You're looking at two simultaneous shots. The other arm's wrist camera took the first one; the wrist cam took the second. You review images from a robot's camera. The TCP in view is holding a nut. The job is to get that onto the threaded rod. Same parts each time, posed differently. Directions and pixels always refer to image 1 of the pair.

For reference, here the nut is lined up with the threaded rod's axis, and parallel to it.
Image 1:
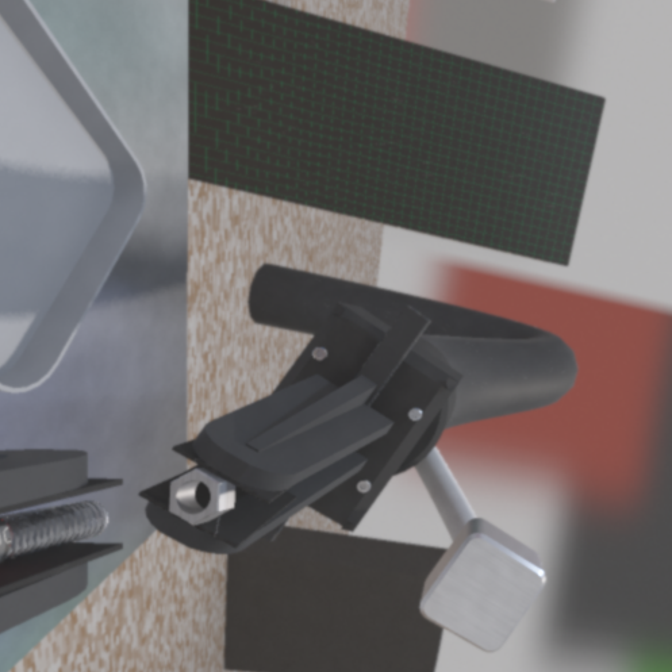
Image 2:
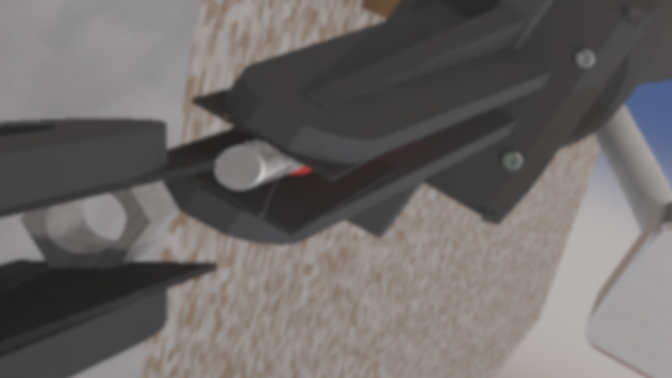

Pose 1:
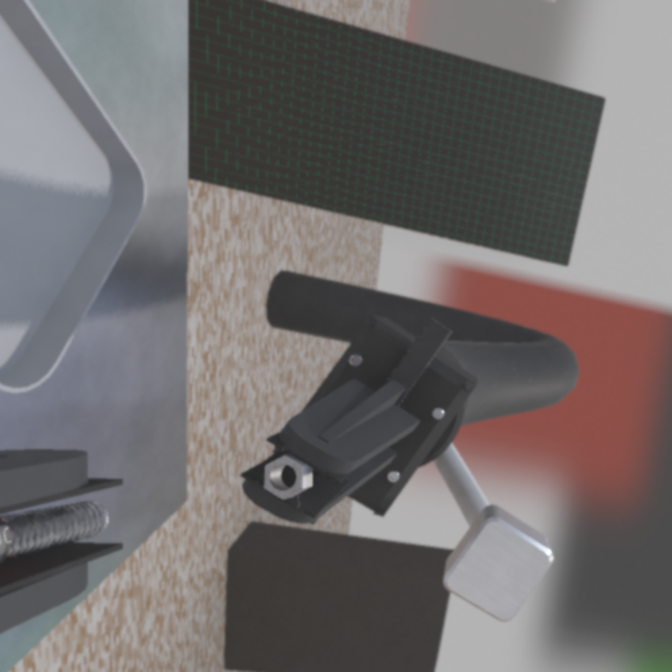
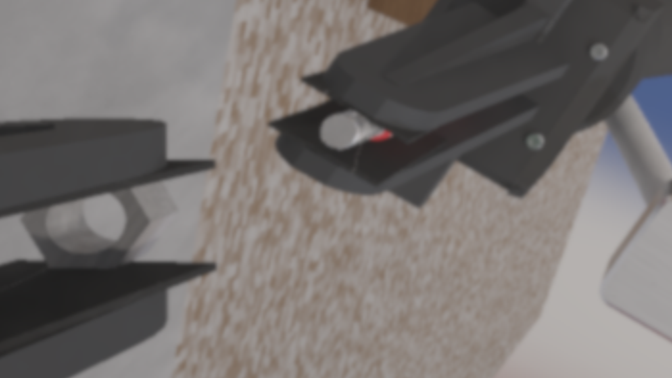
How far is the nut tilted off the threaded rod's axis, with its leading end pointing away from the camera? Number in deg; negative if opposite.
0
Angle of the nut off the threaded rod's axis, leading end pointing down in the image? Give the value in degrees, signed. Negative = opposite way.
0
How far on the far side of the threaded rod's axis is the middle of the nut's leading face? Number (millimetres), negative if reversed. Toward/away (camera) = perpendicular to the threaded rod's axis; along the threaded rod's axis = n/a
-0.3

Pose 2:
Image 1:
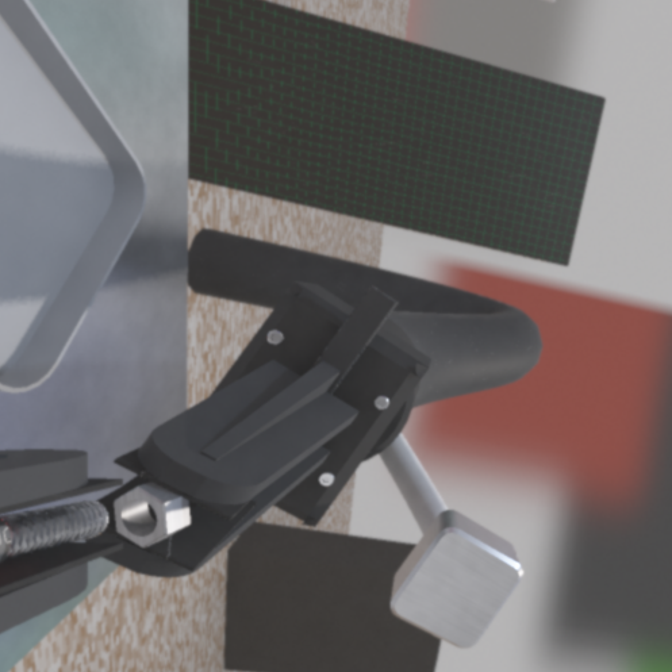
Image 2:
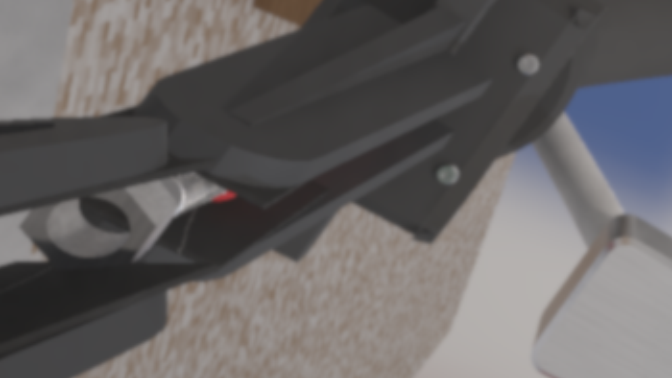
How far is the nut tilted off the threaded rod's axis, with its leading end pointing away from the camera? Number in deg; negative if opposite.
+9
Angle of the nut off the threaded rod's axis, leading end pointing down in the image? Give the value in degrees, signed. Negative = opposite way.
+9

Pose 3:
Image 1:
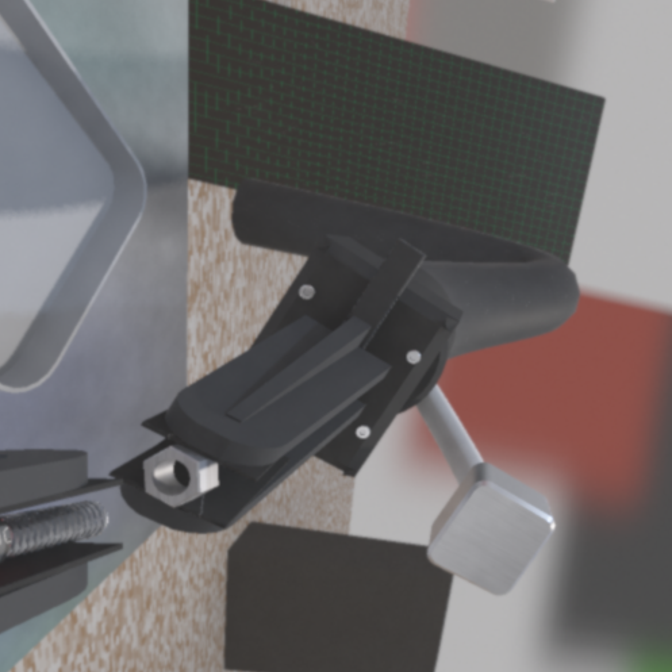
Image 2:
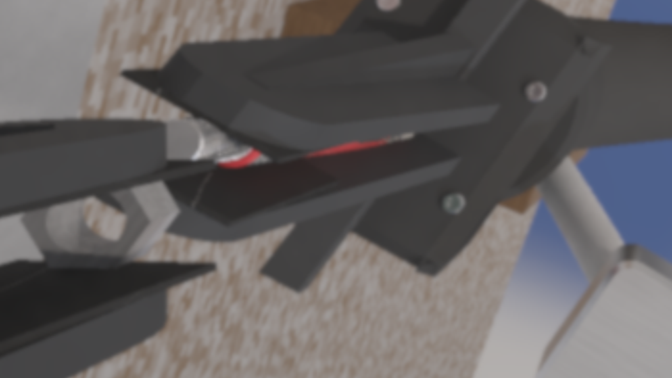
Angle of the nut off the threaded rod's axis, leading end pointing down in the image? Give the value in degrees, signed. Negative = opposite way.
+8
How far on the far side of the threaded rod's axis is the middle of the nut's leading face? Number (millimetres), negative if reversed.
-5.0

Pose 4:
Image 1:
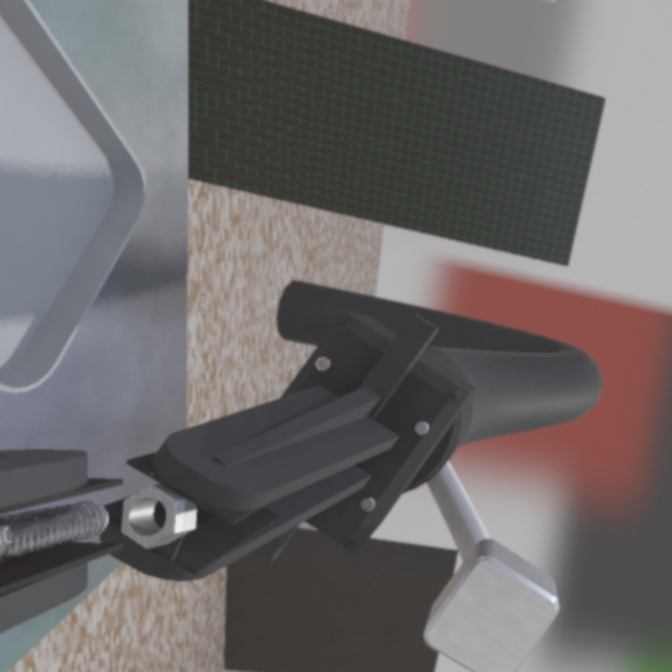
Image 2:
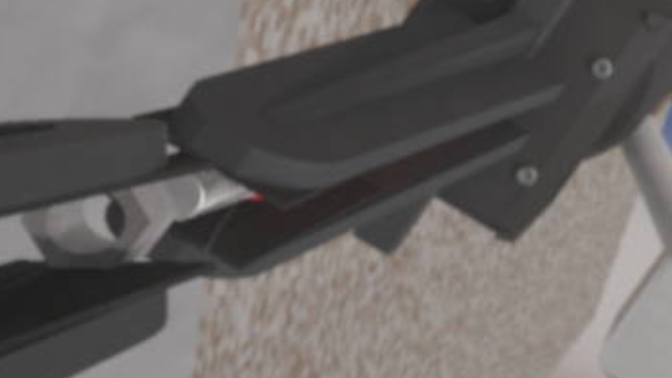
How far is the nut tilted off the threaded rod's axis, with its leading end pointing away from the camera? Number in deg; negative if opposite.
+3
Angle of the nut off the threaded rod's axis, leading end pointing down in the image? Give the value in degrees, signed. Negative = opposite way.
-2
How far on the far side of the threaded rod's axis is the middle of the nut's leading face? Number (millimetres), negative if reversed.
-0.2

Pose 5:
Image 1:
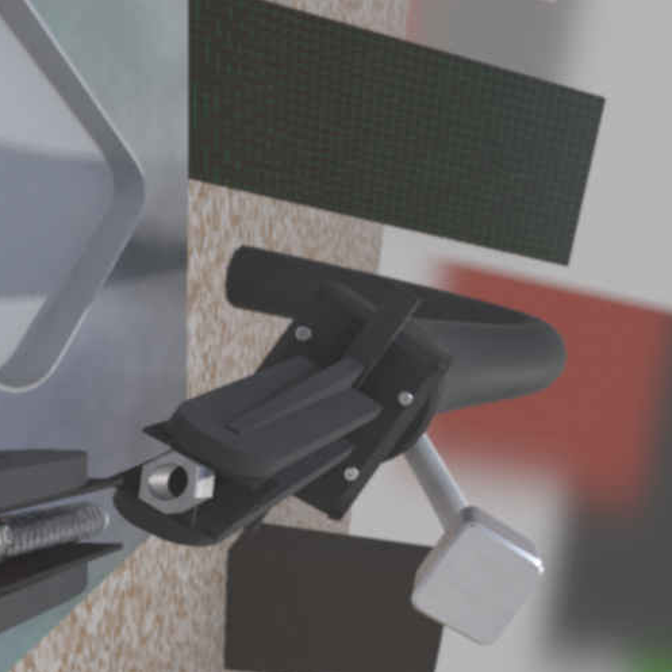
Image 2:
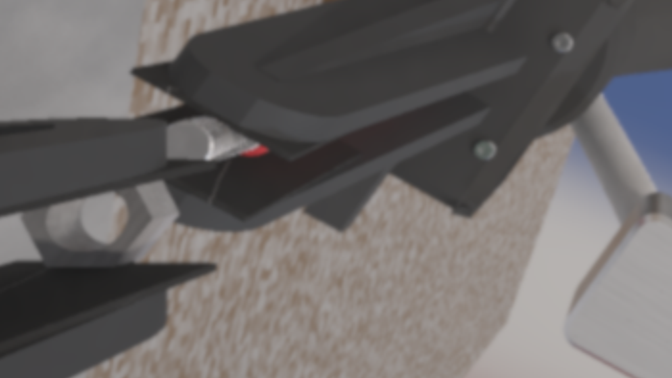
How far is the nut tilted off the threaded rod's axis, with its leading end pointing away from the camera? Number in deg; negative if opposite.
-5
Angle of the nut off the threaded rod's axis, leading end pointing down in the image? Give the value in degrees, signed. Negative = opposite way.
-5
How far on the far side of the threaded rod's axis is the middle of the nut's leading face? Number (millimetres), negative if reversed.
-3.7
